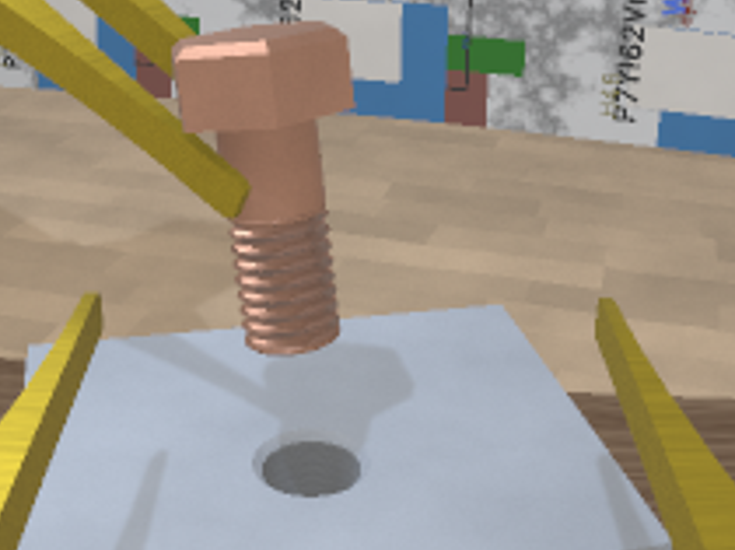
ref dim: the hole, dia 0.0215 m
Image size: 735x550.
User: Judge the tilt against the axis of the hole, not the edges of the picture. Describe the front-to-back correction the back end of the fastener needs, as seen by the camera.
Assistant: Leaning toward the camera
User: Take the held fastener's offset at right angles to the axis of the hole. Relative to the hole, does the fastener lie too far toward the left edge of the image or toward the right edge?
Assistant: It lies too far toward the left edge.
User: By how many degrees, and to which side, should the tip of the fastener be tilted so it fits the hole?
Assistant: 6° to the left
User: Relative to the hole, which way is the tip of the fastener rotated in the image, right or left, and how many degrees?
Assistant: Right, 6 degrees
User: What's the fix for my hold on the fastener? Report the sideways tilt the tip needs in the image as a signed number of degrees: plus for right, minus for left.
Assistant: -6°
